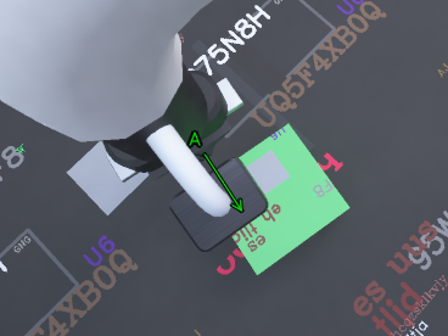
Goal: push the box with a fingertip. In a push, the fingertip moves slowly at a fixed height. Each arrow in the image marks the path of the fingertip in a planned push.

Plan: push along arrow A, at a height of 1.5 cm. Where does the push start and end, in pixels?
From [204, 154] to [241, 210]

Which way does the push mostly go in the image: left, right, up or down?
down

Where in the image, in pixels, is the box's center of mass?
[274, 198]

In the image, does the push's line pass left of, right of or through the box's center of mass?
Left of it

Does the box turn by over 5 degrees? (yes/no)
yes
